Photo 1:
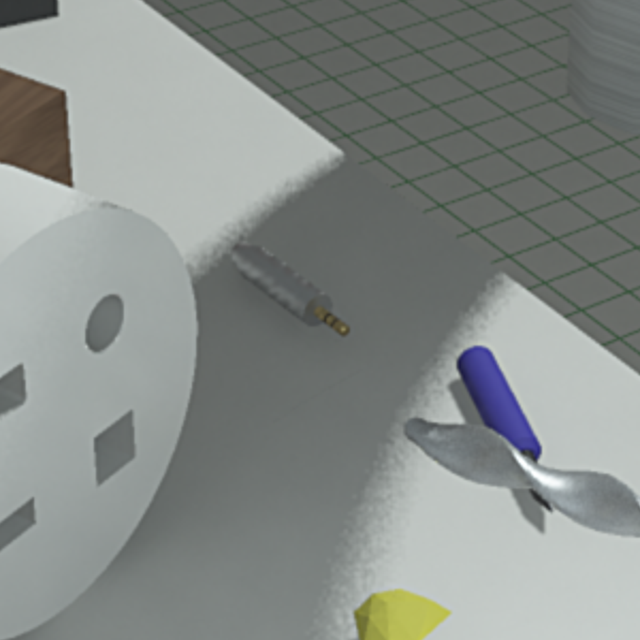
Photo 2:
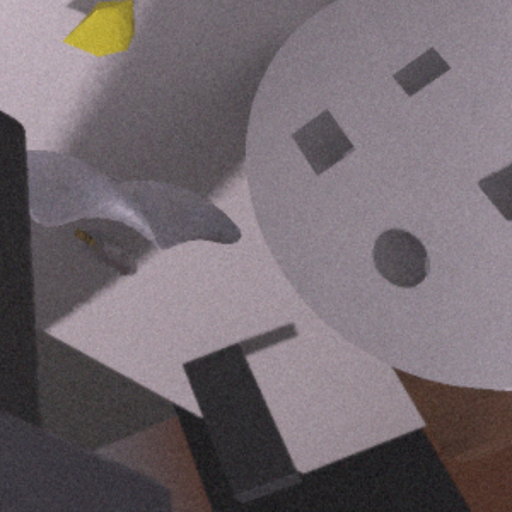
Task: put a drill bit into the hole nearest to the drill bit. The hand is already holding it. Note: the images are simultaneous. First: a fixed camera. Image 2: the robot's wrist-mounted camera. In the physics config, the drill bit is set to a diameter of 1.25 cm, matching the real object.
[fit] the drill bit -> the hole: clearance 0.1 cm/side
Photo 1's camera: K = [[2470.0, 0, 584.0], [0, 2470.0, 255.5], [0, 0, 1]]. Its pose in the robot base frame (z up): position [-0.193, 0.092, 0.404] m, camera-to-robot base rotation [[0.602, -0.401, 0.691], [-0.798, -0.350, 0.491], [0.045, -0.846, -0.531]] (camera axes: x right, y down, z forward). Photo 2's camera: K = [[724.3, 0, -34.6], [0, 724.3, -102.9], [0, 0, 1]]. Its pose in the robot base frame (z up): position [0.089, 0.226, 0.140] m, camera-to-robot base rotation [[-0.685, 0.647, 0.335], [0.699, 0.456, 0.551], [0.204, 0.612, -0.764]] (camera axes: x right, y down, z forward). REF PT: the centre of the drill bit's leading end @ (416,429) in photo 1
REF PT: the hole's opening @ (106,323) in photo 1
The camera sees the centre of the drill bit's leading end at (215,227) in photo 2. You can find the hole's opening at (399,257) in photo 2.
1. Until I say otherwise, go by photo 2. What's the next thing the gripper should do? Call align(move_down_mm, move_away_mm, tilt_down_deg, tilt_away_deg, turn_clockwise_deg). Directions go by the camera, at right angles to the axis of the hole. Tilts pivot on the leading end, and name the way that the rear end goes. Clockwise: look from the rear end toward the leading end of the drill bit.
align(-3.4, 3.0, 0, 0, 0)
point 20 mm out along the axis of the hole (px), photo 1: (173,350)
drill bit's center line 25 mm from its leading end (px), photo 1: (511,467)
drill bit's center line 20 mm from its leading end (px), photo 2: (153,213)
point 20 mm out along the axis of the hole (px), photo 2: (363,248)
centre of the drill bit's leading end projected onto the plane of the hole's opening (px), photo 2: (410,274)
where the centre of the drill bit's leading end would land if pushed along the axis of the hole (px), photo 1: (104,307)
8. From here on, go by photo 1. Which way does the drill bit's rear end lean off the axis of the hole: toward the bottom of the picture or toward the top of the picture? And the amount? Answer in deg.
0°
